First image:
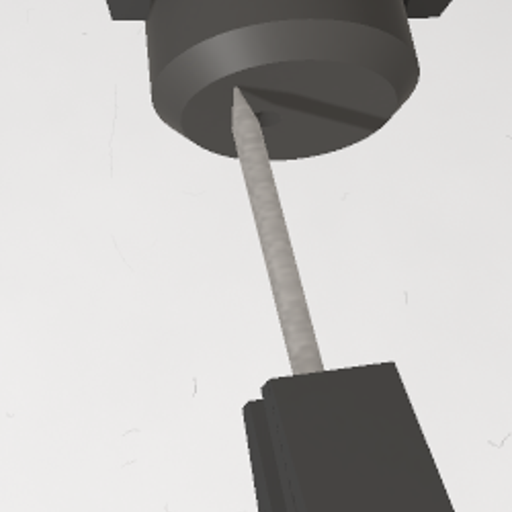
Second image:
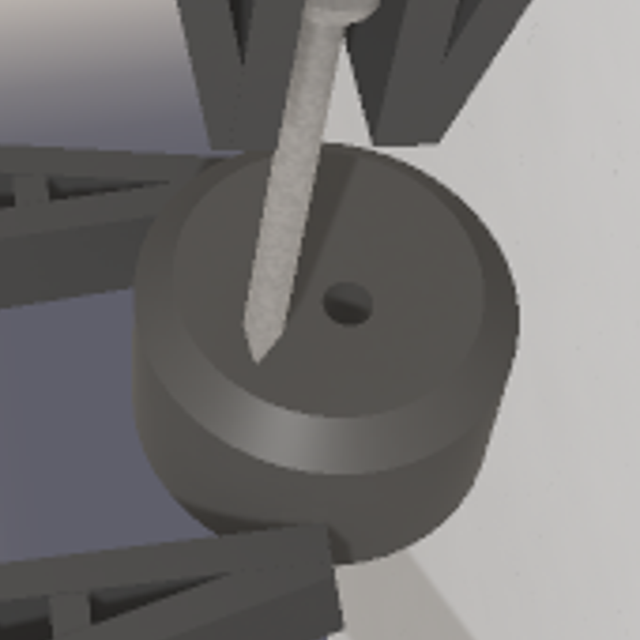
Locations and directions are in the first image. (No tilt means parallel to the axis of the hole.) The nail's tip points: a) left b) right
a
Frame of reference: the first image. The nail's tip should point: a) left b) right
b
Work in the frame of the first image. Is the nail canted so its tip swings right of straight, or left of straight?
Left
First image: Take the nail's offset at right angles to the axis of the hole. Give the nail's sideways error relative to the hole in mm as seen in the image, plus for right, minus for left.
-2.1 mm
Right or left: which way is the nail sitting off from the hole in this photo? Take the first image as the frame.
left
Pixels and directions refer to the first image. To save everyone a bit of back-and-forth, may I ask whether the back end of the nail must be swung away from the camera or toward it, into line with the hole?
Toward
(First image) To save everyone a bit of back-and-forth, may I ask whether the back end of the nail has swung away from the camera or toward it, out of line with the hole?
Away
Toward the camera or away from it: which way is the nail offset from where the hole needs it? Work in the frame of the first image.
Toward
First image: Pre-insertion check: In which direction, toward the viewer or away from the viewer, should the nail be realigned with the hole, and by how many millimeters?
Away from the viewer, 6.8 mm
